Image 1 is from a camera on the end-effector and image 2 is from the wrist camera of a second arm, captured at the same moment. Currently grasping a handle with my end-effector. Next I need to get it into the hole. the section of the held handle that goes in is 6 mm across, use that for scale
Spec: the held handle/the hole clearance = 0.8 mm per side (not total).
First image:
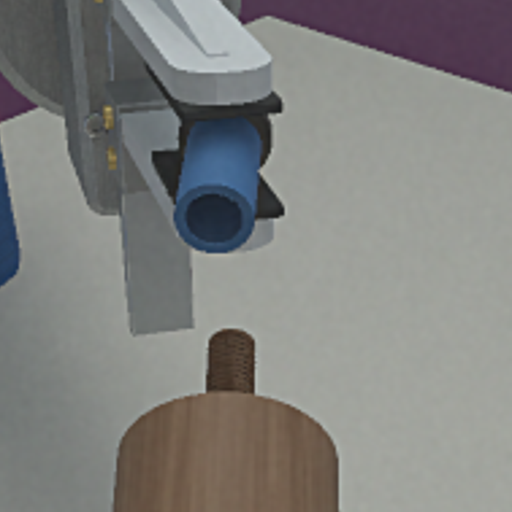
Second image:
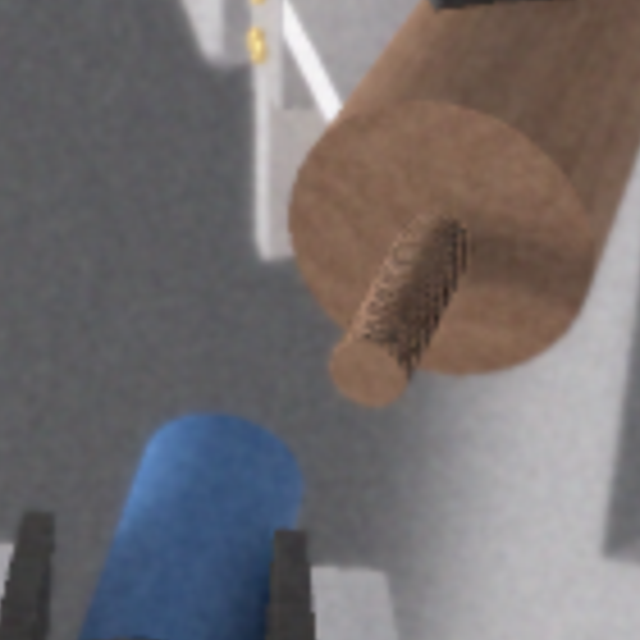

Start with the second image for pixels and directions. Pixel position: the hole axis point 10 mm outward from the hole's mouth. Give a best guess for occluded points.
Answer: (251, 384)
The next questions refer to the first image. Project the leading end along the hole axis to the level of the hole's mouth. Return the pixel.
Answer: (239, 266)
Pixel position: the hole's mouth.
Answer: (214, 219)
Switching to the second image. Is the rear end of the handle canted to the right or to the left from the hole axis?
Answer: Right
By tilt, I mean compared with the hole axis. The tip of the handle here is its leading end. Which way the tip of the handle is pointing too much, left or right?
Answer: It points too much to the left.
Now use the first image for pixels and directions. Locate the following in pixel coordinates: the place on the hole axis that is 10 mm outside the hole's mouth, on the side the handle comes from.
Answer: (208, 261)
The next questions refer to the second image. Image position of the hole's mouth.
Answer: (222, 477)
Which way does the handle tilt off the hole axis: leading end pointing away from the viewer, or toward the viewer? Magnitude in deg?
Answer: Toward, 1 degree
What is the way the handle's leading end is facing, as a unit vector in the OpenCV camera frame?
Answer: [-0.35, 0.49, -0.80]
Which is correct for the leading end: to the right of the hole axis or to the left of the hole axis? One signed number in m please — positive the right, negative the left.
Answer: 0.0076
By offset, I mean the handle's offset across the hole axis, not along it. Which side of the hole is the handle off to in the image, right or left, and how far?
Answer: Right, 7.6 mm
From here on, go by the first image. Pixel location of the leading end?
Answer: (231, 343)
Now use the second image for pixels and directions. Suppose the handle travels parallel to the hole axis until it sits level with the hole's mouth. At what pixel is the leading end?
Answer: (329, 534)
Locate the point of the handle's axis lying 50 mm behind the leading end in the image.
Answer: (526, 77)
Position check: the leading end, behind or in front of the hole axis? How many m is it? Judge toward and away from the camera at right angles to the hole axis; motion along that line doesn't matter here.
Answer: Behind, 0.0022 m
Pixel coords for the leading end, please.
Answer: (367, 374)
